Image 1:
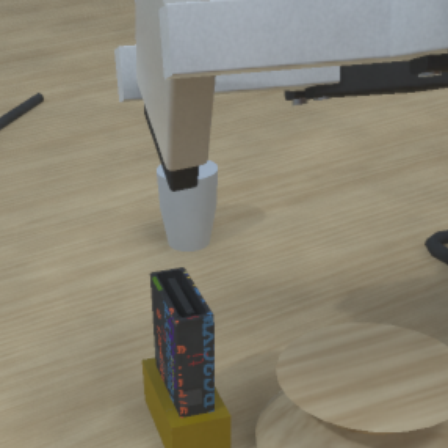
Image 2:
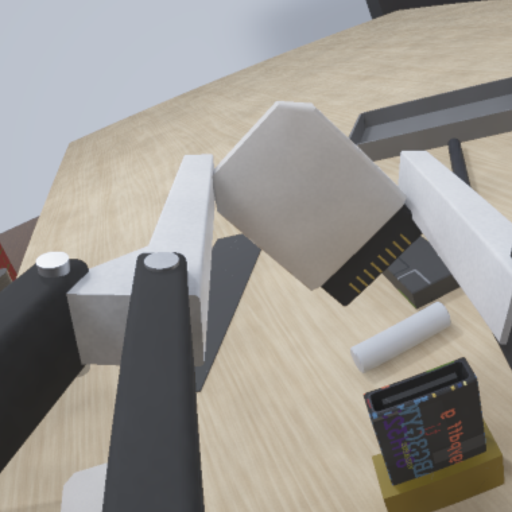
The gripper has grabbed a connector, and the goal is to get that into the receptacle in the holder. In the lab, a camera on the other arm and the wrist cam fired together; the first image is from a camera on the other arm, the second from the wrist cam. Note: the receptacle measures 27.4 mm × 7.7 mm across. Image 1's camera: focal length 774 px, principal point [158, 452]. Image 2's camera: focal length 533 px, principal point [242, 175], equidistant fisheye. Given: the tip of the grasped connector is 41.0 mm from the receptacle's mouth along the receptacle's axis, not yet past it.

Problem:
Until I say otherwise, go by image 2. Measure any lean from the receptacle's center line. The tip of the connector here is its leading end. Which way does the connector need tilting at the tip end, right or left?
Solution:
Left
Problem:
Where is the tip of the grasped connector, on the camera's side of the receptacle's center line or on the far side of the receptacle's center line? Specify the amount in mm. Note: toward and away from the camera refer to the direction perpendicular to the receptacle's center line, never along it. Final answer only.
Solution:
1 mm to the far side
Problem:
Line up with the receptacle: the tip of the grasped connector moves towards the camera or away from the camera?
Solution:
Towards
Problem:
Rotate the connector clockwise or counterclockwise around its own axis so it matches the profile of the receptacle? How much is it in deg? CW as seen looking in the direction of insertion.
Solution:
0 deg
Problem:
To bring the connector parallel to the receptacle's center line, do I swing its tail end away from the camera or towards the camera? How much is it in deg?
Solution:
0 deg
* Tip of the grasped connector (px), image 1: [170, 148]
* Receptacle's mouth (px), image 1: [180, 292]
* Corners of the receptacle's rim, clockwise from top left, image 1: [155, 273], [180, 269], [207, 313], [180, 318]
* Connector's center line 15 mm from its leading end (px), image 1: [172, 101]
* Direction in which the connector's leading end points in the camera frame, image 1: [-0.01, 0.38, 0.93]
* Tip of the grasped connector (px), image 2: [383, 263]
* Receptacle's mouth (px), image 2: [419, 386]
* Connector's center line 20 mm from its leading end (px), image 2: [323, 209]
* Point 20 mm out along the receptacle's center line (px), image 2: [405, 332]
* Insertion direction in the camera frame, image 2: [0.35, 0.89, 0.29]
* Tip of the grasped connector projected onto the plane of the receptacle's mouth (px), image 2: [415, 384]
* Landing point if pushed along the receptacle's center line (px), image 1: [176, 294]
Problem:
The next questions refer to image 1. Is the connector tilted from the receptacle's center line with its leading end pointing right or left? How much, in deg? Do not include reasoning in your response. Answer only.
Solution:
3 deg left
